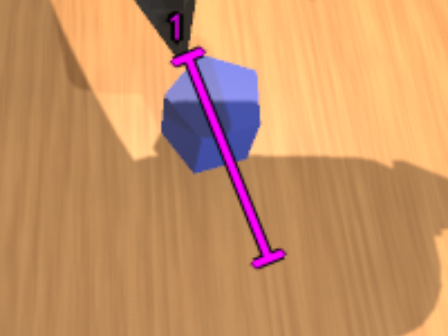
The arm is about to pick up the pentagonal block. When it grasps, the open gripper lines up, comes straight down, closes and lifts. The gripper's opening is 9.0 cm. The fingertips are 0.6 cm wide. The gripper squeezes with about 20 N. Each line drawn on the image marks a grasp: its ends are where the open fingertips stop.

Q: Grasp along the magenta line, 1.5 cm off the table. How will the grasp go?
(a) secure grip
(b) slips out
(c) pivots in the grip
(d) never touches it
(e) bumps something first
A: a
